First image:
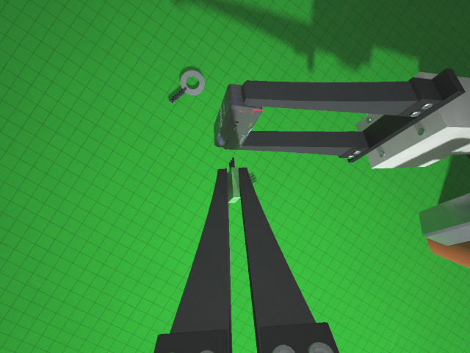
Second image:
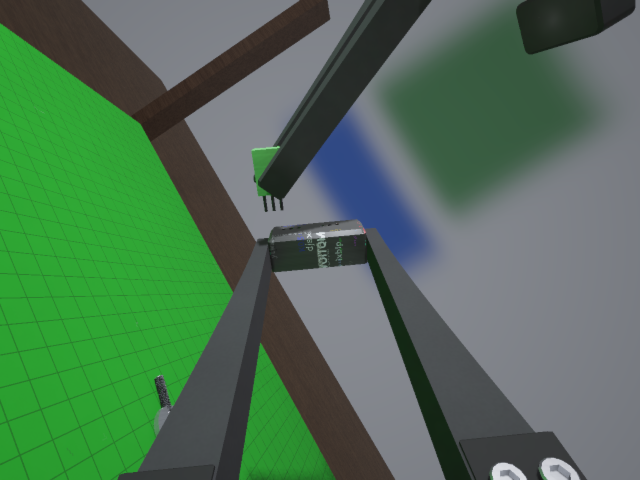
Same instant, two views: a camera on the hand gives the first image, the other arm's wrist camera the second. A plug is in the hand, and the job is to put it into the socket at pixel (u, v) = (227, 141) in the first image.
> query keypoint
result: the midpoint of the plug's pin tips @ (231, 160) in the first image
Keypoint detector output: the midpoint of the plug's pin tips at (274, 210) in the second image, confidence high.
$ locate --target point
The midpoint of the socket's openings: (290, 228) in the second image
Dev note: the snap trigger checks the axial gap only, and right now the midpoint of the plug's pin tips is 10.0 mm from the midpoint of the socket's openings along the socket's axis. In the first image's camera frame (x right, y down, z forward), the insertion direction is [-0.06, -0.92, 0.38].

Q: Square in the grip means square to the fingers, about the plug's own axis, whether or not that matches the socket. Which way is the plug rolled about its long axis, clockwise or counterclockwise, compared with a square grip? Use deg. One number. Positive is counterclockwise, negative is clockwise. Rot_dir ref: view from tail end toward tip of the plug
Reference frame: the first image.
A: -18

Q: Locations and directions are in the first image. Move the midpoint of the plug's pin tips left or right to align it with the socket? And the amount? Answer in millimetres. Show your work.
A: Tip at (231, 160), socket at (227, 141)
Gap along the axis ≈ 10.0 mm
Pushed straight in, it lands at (230, 146)
Its miss has a component of 2.7 px right
Scale that way ≈ 1.54 px/mm
Offset = 2.7 / 1.54 = 1.8 mm
Final answer: 1.8 mm left

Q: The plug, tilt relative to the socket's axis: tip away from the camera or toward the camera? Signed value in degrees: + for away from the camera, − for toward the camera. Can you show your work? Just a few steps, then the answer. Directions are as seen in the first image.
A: Tip at (231, 160)
20 mm back along its center line: (233, 189)
If it were straight, that would be at (233, 189)
The difference has a component of 0.0 px away from the camera
At about 0.53 px/mm, that's 0.0 / 0.53 = 0.0 mm
Its tail end leans asin(0.0 / 20) = 0° that way
Final answer: 0

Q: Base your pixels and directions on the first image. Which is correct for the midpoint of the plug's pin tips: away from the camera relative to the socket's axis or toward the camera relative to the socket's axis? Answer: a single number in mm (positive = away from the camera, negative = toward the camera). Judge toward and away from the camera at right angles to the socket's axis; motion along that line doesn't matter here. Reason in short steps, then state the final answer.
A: The first image: tip at (231, 160), socket at (227, 141)
The second image: tip at (274, 210), socket at (290, 228)
Let g be the gap along the axis, d the offset away from the first image's camera, and s the offset to the right in the first image
s ≈ 1.7 mm
In the first image it looks 12.1 mm out along the axis: 0.87 g + 0.5 d = 12.1
In the second image it looks -6.3 mm across the axis (right is positive): -0.98 d + 0.21 s = -6.3
Solving: g = 10.0 mm, d = 6.8 mm
Final answer: 6.8
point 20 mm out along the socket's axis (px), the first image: (229, 170)
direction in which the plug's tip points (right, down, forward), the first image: [-0.06, -0.92, 0.38]
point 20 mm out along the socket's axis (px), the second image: (285, 185)
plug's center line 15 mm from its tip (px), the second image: (269, 176)
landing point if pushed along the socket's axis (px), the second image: (277, 232)

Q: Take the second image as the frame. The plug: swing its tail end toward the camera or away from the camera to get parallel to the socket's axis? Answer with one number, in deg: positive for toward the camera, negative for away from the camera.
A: 0
